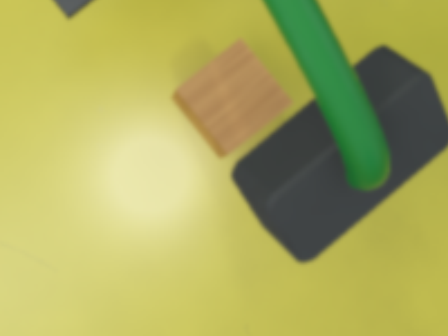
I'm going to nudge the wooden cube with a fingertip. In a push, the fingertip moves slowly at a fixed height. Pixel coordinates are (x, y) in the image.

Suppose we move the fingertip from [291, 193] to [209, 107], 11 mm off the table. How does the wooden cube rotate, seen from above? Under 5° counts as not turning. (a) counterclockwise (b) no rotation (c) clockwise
c
